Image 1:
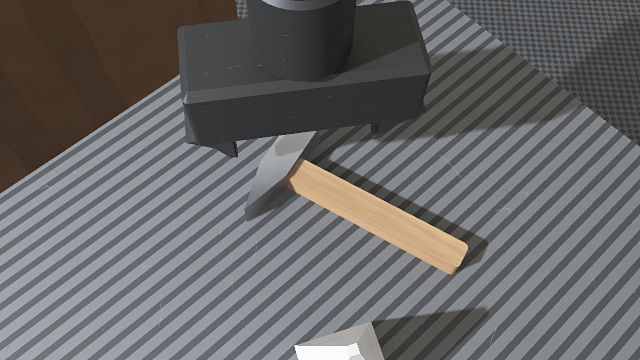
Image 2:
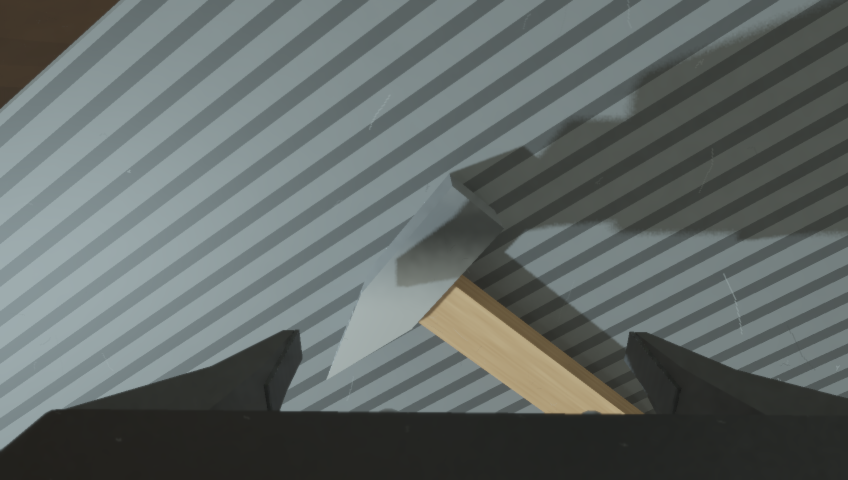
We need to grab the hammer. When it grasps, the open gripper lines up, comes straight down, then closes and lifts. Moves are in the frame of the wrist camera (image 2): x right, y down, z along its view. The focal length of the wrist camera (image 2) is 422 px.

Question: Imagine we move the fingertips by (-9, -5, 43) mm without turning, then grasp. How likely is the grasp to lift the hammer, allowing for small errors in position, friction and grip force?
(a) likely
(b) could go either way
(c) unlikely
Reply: b

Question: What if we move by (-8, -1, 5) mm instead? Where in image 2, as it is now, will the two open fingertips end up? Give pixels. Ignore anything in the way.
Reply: (281, 335) and (592, 337)

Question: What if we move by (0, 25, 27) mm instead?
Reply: (322, 392) and (591, 394)
